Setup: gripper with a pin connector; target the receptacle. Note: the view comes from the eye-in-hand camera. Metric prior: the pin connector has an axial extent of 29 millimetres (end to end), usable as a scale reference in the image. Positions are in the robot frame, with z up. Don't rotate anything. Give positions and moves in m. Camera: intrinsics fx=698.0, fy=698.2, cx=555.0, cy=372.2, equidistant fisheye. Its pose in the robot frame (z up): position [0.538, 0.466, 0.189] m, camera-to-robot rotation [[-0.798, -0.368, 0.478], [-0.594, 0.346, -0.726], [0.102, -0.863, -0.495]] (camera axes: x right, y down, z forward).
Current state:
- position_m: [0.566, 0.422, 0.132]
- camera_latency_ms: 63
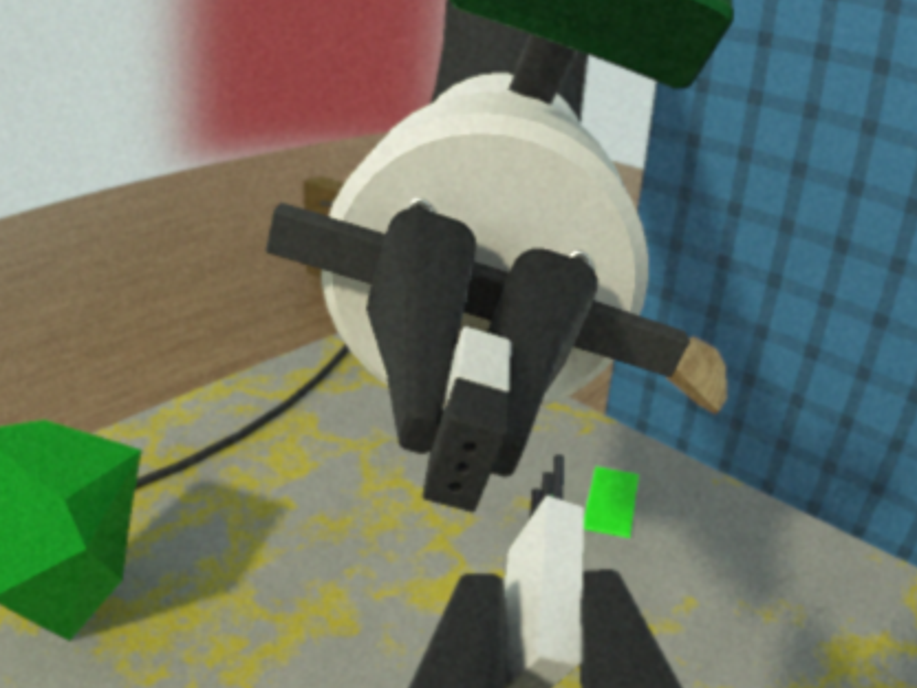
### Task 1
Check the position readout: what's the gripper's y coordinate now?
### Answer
0.422 m
